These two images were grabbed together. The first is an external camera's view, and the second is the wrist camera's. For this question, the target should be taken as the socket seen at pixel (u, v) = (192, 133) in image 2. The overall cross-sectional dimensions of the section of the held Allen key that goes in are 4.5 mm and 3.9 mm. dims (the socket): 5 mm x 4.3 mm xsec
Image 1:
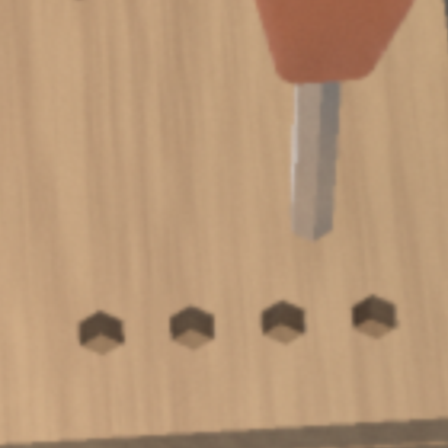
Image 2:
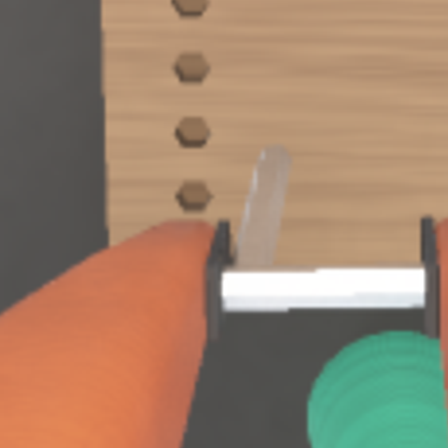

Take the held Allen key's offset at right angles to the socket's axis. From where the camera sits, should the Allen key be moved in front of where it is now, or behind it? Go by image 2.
in front
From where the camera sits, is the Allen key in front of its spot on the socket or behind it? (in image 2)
behind
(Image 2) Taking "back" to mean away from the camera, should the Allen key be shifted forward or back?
forward
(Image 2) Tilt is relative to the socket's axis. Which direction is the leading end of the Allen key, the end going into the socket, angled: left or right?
right
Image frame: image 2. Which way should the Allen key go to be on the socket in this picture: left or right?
left
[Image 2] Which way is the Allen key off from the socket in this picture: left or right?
right
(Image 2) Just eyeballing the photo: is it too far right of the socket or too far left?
It's too far right.
